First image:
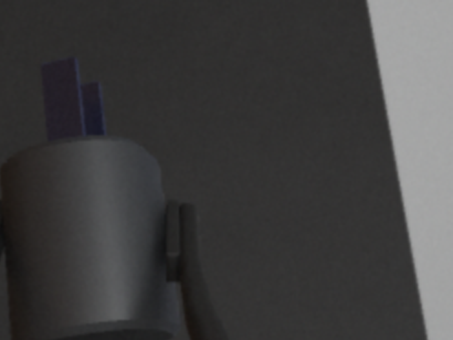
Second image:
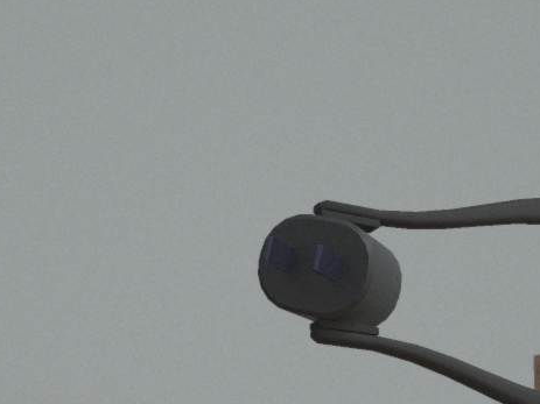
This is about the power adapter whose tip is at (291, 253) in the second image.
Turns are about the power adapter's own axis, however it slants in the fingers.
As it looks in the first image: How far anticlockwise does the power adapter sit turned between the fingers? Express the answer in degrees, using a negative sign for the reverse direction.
14
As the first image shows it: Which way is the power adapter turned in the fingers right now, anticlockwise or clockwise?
anticlockwise
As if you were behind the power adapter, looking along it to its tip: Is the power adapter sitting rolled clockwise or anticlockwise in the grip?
anticlockwise
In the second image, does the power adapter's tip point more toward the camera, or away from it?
toward
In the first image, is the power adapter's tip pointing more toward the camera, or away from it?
away
